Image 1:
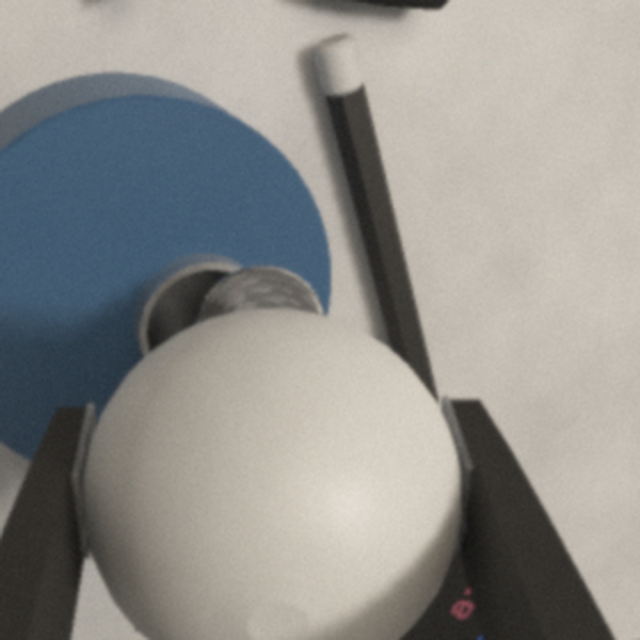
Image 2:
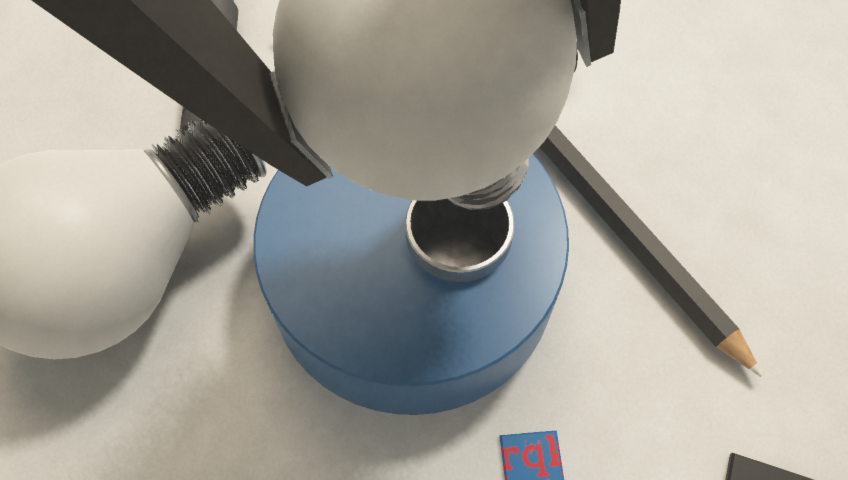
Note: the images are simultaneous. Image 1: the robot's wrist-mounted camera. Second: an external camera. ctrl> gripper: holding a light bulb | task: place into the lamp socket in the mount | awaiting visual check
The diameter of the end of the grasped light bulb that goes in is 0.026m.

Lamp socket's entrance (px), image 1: (207, 329)
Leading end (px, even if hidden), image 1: (261, 321)
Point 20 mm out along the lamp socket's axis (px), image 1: (233, 366)
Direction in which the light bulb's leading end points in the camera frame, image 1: [0.00, -0.56, 0.83]
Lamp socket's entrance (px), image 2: (459, 221)
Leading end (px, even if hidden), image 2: (480, 164)
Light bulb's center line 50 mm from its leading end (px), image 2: (435, 74)
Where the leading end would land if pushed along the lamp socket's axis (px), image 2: (477, 193)
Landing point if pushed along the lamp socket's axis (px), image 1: (239, 295)
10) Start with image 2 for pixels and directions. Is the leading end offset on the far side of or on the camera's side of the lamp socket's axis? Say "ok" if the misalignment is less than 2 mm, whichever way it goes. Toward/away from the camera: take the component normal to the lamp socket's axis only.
Far side
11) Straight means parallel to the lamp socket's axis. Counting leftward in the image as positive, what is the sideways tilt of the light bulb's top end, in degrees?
13°
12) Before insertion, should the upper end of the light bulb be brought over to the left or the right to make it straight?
right
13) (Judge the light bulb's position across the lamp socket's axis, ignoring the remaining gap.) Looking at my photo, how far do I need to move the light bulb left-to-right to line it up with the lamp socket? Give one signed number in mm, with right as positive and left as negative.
-3.9 mm
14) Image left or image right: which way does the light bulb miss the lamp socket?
Image right
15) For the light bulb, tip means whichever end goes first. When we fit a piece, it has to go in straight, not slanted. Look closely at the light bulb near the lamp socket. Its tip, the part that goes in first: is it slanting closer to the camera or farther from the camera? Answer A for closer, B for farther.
B
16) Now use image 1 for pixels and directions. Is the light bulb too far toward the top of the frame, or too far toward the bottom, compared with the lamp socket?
Too far toward the top
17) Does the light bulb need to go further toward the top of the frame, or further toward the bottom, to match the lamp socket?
Further toward the bottom
